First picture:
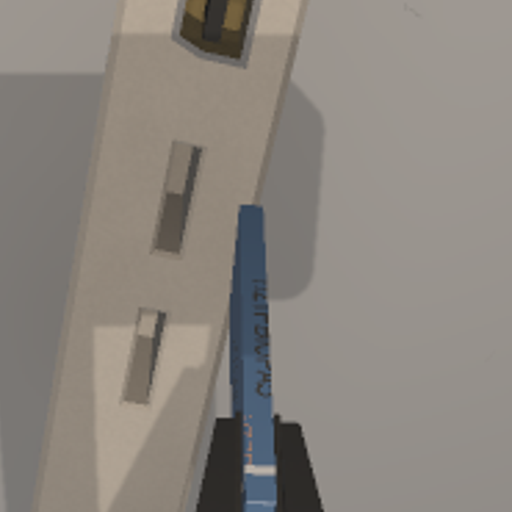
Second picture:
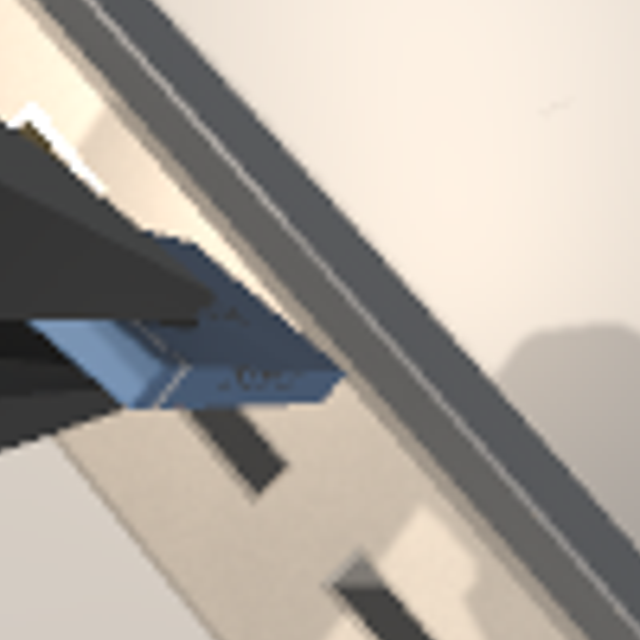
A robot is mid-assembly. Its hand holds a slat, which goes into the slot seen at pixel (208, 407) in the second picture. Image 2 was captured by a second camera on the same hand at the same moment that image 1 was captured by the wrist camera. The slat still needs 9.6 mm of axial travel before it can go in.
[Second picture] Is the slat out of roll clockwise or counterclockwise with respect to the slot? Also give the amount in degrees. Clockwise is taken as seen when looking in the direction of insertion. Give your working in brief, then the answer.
Across its tip, its midline runs from (245, 337) to (270, 306)
Matched to the slot, that would run from (243, 335) to (272, 308)
So it's rolled about 7° counterclockwise
Answer: 7° counterclockwise

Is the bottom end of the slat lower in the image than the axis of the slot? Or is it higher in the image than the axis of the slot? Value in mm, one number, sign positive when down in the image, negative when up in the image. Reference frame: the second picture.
-7.3

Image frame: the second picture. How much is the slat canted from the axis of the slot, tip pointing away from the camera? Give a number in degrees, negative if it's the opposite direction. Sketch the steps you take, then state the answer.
If it were straight, the slat would be seen about 22° from end-on
It's seen about 13° from end-on
Its tail end leans 22 - 13 = 9° closer to the camera, so its tip points farther from the camera
Answer: 9

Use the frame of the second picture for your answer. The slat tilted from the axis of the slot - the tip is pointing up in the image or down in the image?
Up

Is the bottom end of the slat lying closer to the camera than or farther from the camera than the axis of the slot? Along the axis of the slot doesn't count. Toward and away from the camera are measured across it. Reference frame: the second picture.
Closer

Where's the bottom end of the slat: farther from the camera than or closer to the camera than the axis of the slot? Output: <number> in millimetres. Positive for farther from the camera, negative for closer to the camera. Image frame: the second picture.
-5.8
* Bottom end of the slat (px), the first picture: (245, 254)
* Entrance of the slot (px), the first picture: (177, 201)
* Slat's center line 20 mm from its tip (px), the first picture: (248, 353)
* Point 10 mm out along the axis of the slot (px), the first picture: (175, 234)
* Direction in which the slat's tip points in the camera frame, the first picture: [-0.07, -0.66, 0.75]
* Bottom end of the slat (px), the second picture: (258, 322)
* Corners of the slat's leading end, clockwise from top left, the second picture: (194, 242), (348, 372), (322, 403), (170, 272)
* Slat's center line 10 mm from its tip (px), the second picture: (226, 318)
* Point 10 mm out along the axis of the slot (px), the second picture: (160, 396)
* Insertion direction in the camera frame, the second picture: [0.29, 0.04, 0.96]
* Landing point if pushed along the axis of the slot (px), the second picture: (300, 336)
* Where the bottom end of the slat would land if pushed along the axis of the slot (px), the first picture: (244, 222)
